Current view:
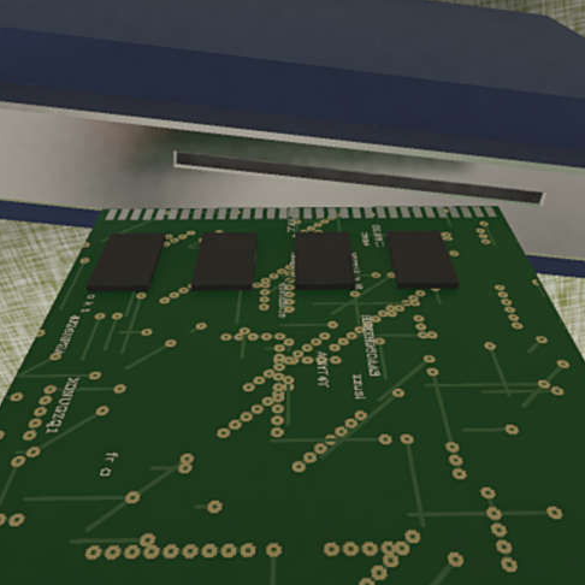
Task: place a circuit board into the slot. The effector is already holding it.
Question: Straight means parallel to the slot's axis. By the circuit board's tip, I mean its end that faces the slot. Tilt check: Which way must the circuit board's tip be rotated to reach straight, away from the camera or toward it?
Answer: The tip must be rotated 2° away from the camera.
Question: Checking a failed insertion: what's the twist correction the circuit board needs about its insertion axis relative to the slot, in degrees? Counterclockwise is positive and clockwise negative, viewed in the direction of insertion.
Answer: -7°
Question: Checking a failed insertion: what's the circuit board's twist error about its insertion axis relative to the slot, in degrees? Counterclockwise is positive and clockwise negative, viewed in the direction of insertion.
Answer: 7°
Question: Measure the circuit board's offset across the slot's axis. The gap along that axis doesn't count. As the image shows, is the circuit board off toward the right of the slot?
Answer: No
